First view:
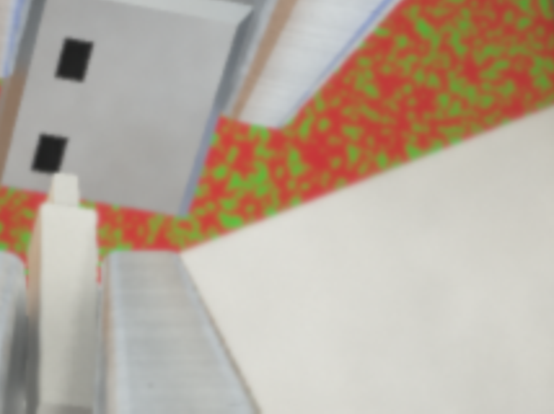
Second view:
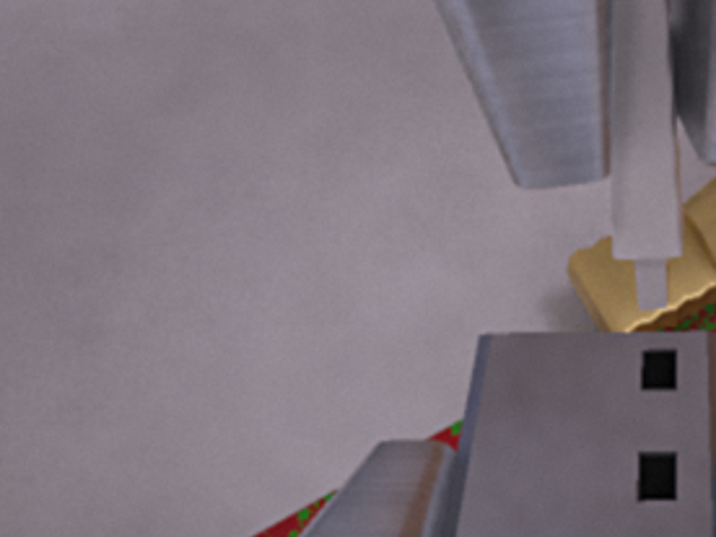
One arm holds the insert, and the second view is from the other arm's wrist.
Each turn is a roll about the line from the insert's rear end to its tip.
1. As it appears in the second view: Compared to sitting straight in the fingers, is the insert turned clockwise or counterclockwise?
clockwise
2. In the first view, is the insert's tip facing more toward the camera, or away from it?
away
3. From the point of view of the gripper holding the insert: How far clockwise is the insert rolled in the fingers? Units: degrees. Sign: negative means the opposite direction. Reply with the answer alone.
14.4
